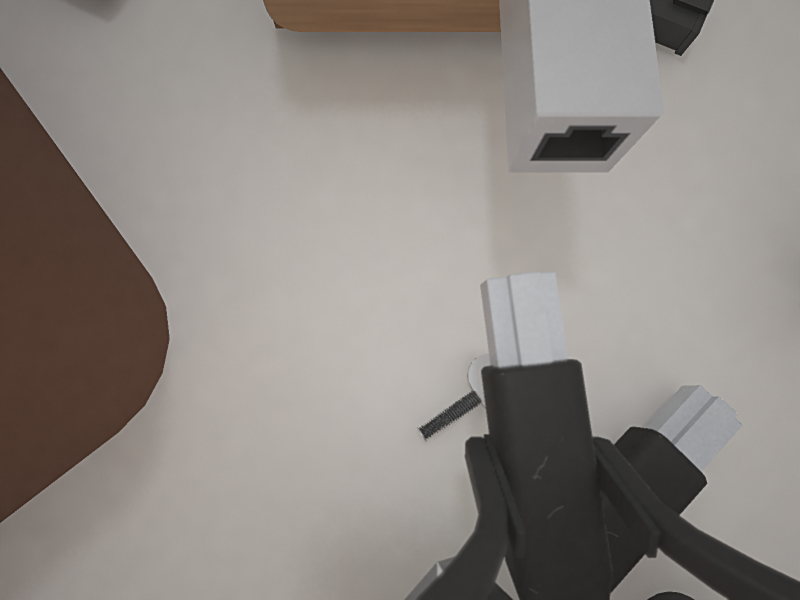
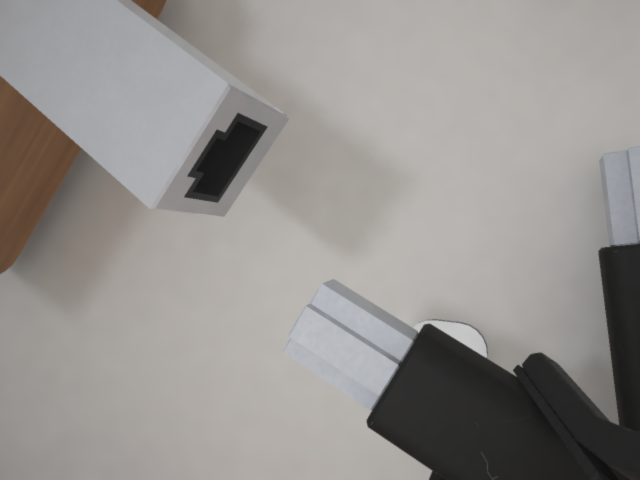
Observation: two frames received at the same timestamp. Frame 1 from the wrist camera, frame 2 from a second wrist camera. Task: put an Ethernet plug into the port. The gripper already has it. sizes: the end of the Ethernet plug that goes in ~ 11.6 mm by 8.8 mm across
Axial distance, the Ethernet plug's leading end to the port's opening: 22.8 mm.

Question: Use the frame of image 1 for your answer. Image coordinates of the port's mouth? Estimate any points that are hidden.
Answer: [577, 147]
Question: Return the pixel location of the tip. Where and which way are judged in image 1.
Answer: [516, 277]
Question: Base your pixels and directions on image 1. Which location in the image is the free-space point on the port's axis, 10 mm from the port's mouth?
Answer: [581, 200]
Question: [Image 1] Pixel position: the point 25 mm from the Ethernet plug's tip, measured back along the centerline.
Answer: [536, 422]
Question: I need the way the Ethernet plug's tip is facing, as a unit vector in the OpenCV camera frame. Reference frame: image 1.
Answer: [-0.11, -0.99, 0.10]
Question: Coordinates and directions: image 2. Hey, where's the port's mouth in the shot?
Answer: [227, 160]
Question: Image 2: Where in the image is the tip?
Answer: [307, 314]
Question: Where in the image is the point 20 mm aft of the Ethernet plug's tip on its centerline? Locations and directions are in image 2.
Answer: [427, 390]
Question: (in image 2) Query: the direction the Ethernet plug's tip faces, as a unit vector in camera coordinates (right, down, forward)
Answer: [-0.83, -0.51, 0.22]
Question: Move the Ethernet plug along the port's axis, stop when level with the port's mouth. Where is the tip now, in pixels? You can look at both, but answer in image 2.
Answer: [201, 222]
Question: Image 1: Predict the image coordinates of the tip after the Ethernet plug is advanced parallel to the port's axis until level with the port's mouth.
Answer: [509, 158]
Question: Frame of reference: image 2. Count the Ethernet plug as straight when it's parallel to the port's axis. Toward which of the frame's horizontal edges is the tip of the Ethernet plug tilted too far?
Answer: Toward the bottom edge
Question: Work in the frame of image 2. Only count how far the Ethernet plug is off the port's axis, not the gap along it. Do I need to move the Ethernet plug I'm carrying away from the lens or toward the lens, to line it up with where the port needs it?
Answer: I need to move it toward the lens.
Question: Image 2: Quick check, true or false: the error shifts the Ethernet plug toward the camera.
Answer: False
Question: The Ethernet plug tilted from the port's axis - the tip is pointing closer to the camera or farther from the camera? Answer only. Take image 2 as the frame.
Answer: closer
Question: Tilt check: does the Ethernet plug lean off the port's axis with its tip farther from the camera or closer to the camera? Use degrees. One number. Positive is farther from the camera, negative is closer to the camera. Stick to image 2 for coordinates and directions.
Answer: -4
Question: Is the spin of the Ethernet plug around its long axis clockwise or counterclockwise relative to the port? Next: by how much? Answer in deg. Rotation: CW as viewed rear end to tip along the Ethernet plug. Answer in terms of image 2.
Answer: 0°
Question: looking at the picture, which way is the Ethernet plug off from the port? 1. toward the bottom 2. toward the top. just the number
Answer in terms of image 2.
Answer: 1
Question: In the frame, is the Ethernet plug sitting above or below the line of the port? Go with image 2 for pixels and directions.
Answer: Below
